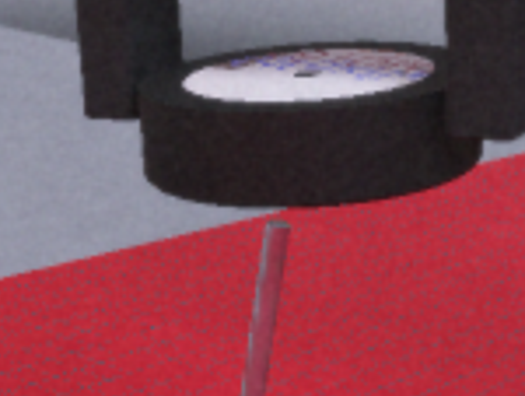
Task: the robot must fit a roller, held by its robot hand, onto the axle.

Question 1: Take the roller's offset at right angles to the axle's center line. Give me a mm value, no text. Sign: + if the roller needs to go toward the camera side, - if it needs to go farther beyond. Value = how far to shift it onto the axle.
6.2
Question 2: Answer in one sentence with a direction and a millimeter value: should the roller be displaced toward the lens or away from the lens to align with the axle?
It should be displaced 6.2 mm toward the lens.
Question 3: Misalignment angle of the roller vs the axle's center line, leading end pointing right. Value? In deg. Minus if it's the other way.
11
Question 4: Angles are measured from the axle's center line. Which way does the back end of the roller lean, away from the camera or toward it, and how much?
Toward the camera, 3 degrees.
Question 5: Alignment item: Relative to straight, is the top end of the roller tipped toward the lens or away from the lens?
The top end is tipped 3° toward the lens.
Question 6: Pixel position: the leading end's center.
(311, 165)
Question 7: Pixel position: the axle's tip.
(278, 220)
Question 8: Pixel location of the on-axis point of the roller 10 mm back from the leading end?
(308, 92)
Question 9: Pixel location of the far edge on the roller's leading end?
(314, 127)
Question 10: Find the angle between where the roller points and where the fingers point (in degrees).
0
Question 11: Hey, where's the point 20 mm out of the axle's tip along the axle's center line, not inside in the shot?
(301, 71)
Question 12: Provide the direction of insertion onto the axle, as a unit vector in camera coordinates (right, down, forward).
[-0.10, 0.93, 0.35]
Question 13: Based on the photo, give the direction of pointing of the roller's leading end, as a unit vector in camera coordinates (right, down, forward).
[0.09, 0.93, 0.37]
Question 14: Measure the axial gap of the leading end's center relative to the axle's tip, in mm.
6.8
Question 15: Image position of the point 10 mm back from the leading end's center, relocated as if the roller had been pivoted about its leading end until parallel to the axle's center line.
(322, 92)
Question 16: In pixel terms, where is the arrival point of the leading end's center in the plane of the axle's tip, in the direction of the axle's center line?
(303, 214)
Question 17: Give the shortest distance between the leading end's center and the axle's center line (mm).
6.9
